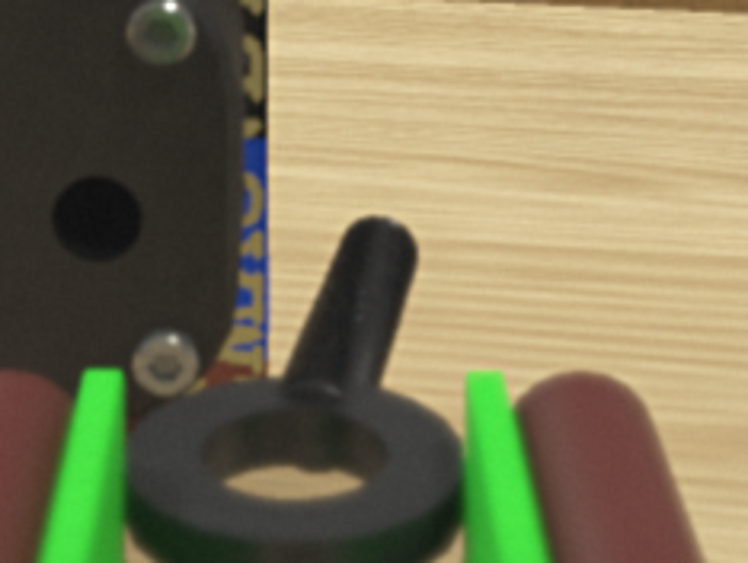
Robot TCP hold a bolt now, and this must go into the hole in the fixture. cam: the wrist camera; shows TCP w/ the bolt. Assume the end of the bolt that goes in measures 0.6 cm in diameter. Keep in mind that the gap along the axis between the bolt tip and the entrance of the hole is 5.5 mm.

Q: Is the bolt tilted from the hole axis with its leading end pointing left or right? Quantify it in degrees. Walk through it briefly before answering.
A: Leading end at [379, 252]
30 mm back along its center line: [306, 449]
If it were straight, that would be at [401, 453]
The difference has a component of 94.2 px left
At about 17.4 px/mm, that's 94.2 / 17.4 = 5.4 mm
Its tail end leans asin(5.4 / 30) = 10° that way, so its leading end points right
Final answer: 10° right
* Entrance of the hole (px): [97, 219]
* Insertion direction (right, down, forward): [0.00, -0.20, 0.98]
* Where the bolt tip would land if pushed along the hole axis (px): [376, 223]
